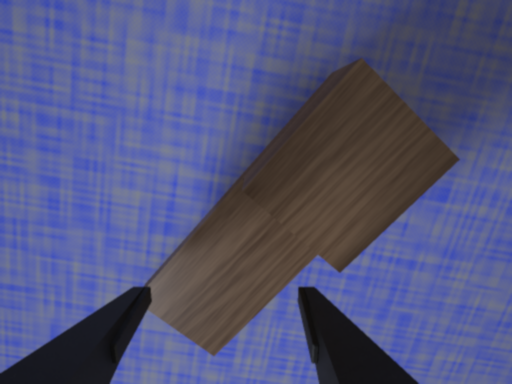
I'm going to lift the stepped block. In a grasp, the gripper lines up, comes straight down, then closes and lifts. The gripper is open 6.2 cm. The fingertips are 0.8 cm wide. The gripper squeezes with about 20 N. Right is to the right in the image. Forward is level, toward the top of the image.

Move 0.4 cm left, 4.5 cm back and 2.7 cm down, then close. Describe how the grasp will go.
It slips out as the fingers close.
